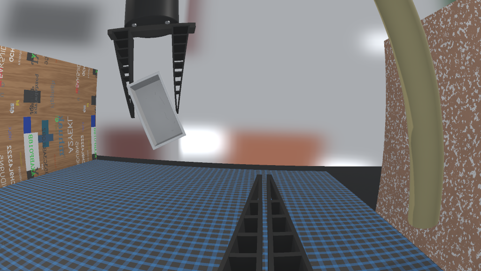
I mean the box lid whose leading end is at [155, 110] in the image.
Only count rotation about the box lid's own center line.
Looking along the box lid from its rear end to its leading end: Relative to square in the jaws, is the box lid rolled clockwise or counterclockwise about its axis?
clockwise
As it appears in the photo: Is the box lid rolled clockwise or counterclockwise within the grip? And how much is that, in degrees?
counterclockwise, 19°
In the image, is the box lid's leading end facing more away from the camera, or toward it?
toward
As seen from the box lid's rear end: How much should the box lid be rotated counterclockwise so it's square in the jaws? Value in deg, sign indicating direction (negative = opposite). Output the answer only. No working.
19
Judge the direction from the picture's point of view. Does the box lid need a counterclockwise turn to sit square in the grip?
no
